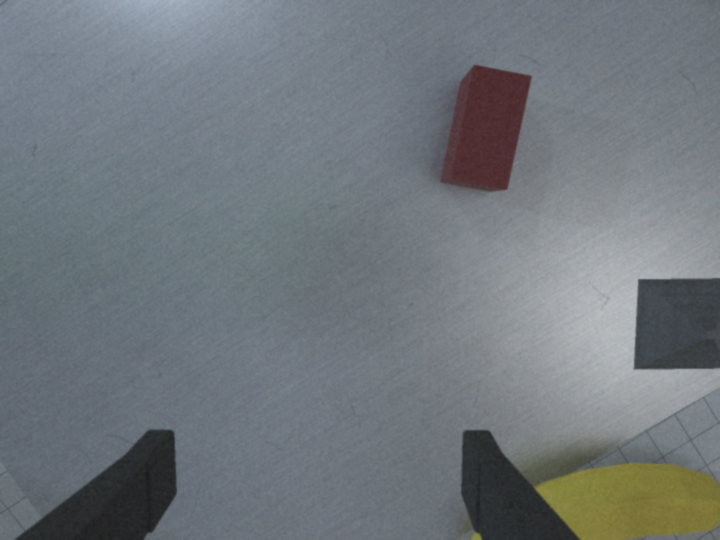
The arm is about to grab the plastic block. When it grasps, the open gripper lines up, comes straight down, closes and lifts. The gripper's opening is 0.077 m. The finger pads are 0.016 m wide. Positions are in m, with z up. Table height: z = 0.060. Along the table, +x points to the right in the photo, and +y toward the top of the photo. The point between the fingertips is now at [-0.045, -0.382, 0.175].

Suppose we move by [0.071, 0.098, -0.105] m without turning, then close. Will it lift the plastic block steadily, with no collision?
Yes.

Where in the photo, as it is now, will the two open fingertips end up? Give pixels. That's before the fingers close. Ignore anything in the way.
[406, 140] and [580, 140]
